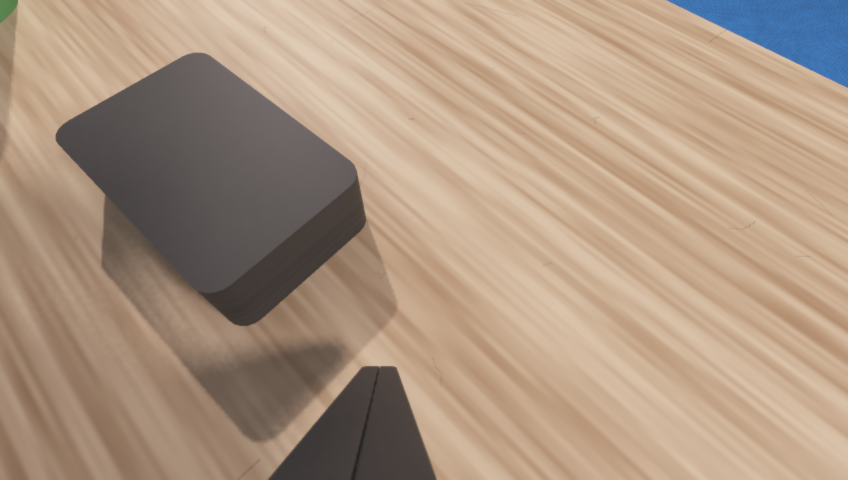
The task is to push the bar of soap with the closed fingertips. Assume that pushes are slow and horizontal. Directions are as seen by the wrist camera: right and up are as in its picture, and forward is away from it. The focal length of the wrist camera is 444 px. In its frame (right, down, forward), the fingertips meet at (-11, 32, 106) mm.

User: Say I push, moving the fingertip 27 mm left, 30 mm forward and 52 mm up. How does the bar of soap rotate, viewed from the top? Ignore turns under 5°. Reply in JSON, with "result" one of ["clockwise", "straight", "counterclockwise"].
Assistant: {"result": "counterclockwise"}

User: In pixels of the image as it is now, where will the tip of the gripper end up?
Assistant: (301, 172)

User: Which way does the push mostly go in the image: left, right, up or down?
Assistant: up

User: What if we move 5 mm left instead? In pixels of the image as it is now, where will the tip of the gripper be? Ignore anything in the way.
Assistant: (357, 373)
